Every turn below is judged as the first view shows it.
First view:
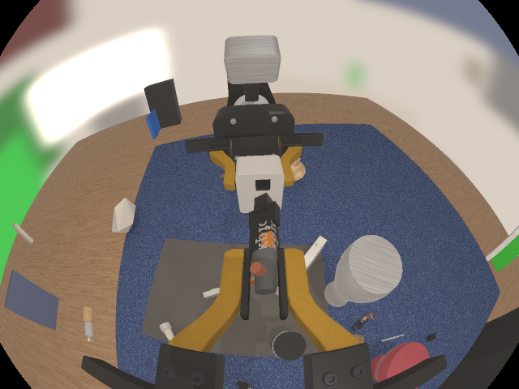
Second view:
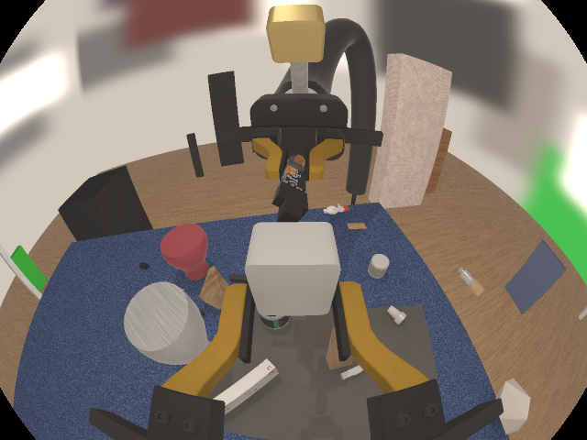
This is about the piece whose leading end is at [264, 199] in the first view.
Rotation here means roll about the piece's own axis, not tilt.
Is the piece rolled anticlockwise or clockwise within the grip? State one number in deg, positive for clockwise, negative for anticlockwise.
-31

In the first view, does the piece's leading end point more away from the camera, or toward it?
Away

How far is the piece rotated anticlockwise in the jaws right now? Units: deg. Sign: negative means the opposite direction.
31

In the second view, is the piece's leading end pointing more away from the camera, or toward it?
Toward
